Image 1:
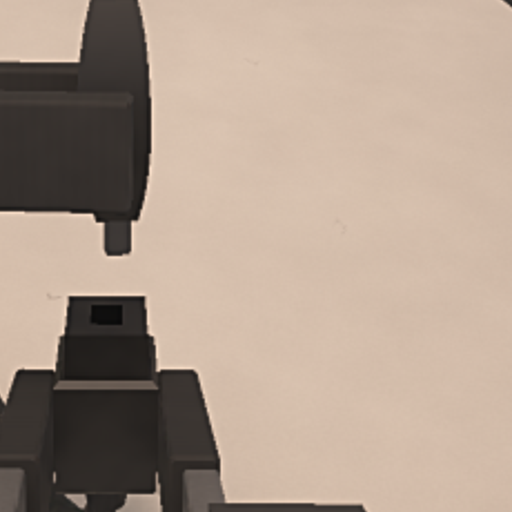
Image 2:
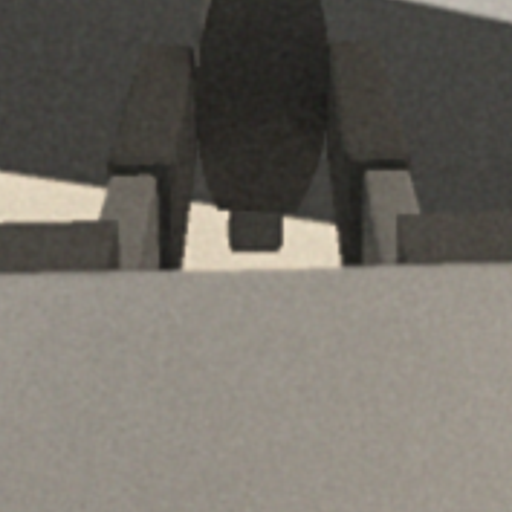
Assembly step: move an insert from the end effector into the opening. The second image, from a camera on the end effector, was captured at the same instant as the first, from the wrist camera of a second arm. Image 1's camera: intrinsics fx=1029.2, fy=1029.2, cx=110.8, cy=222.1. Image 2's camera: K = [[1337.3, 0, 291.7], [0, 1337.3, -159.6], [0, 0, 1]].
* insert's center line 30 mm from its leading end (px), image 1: [113, 20]

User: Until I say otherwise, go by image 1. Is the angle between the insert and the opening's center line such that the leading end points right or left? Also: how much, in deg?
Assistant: right, 1.4°

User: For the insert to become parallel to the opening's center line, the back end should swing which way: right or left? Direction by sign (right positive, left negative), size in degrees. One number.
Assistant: 1.4
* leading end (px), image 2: [254, 247]
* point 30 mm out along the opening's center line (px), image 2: [221, 85]
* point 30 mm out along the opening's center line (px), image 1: [107, 101]
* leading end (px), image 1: [118, 248]

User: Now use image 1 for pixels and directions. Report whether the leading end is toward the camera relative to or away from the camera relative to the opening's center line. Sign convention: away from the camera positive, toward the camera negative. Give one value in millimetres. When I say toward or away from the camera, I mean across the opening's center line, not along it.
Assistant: -3.2

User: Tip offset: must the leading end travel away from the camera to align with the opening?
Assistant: yes
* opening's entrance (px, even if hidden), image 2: [227, 349]
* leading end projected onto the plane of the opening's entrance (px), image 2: [256, 340]
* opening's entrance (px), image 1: [106, 314]
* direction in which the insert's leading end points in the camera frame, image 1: [0.02, 0.93, 0.37]
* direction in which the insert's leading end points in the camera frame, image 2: [-0.04, 0.98, 0.17]
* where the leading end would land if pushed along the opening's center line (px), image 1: [117, 324]

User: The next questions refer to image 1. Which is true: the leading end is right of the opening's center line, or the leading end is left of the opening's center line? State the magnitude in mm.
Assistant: right, 1.5 mm

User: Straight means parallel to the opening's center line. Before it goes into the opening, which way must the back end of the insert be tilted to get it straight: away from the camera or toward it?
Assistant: The back end must be tilted 3.0° away from the camera.

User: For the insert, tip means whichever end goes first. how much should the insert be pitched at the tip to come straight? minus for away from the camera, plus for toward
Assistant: +3.0°
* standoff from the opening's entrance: 11.0 mm

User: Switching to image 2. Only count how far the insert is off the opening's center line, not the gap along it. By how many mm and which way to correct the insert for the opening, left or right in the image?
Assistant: 3.2 mm left
